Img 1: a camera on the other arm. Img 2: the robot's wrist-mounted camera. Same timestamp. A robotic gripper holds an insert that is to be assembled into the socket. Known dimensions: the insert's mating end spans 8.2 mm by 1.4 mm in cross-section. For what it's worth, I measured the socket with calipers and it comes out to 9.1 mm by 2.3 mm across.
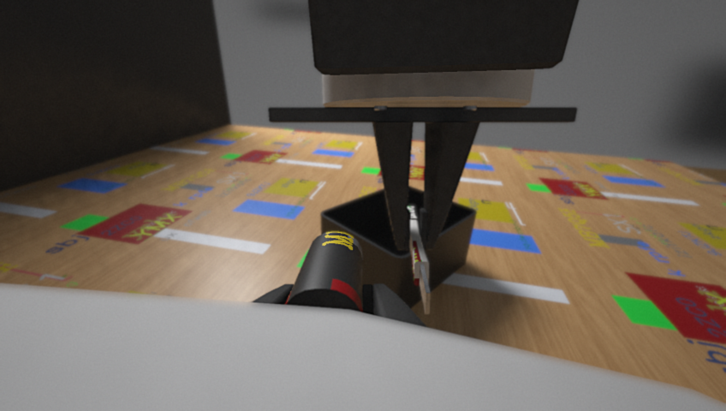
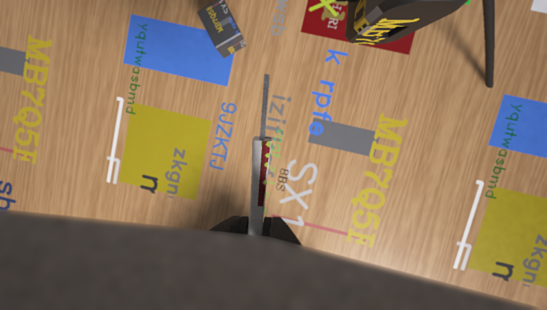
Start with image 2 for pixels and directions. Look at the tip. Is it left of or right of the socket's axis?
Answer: Left
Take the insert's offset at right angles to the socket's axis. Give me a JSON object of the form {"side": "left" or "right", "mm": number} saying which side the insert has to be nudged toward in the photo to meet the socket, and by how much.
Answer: {"side": "right", "mm": 30.1}
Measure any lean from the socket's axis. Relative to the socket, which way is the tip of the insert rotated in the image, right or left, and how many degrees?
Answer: Right, 3 degrees
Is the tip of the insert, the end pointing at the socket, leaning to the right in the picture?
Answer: Yes
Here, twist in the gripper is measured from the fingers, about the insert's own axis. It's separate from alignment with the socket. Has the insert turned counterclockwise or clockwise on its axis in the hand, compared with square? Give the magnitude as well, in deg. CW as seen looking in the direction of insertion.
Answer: Clockwise, 3°
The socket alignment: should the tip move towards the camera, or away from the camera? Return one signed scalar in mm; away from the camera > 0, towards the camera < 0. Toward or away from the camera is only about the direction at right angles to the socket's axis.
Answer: -3.8
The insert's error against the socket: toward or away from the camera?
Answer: Away
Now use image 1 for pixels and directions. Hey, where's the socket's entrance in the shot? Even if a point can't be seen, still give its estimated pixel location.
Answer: [331, 294]
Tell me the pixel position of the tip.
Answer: [427, 303]
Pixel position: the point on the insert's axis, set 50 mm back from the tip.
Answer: [413, 236]
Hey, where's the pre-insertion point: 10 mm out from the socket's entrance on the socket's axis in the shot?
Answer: [334, 276]
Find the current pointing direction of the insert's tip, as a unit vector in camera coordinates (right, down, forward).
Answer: [-0.07, 0.33, -0.94]
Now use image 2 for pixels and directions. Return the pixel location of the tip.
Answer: [267, 76]
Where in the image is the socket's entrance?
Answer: [392, 32]
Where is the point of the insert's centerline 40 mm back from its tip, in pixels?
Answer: [257, 210]
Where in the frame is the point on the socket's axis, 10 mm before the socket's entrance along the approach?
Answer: [386, 79]
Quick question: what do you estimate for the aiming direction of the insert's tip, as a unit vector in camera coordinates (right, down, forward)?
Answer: [0.08, -0.98, -0.19]
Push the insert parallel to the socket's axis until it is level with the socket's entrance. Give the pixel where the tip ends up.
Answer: [267, 41]
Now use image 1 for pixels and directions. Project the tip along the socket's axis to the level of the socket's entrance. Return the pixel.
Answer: [434, 322]
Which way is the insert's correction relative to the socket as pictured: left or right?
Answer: Left
